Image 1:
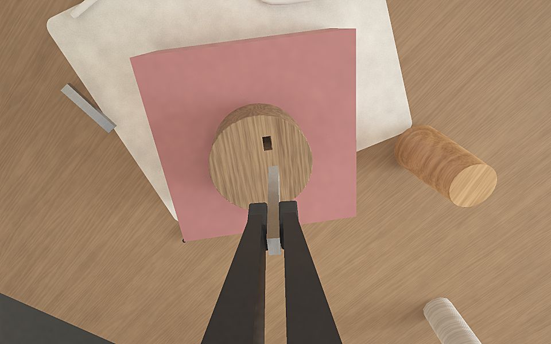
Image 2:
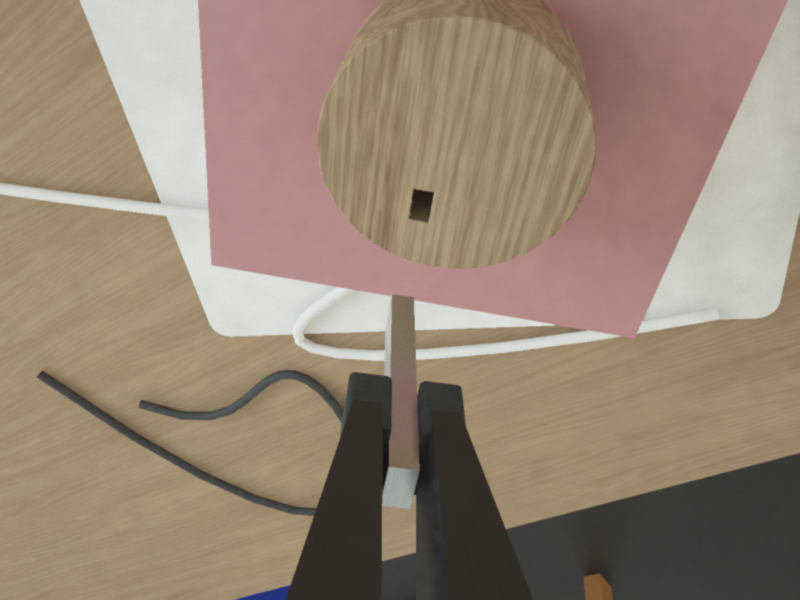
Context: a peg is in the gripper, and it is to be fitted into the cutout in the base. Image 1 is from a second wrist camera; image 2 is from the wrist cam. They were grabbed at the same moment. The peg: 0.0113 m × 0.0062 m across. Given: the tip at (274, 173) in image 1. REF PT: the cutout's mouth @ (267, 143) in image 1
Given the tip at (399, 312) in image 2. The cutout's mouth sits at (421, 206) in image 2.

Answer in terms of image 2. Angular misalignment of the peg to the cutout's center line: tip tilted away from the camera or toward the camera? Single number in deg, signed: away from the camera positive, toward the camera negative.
+7
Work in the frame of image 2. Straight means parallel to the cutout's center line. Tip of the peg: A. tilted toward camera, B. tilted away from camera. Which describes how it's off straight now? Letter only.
B
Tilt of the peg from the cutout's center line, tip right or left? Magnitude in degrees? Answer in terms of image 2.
Left, 6 deg
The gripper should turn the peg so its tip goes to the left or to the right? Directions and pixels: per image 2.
So the tip goes to the right.
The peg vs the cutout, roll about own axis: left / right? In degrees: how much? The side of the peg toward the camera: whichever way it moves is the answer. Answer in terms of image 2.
Right, 2 deg
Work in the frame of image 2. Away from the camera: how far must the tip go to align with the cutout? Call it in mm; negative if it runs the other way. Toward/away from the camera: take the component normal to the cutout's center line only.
+0.4
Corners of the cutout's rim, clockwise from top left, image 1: (262, 137), (270, 136), (272, 149), (264, 150)
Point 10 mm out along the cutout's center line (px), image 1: (268, 147)
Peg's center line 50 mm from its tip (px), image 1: (274, 225)
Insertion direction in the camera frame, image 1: [-0.09, -0.42, 0.91]
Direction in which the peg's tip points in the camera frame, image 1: [0.00, -0.54, 0.84]
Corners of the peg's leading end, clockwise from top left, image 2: (391, 294), (414, 297), (407, 330), (385, 327)
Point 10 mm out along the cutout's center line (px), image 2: (418, 222)
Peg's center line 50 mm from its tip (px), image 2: (399, 438)
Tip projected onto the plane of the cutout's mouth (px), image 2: (419, 204)
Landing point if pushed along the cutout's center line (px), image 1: (268, 143)
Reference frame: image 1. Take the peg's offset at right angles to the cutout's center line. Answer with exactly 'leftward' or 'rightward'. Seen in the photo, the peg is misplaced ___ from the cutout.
rightward
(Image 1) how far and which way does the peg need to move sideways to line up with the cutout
0.7 mm left
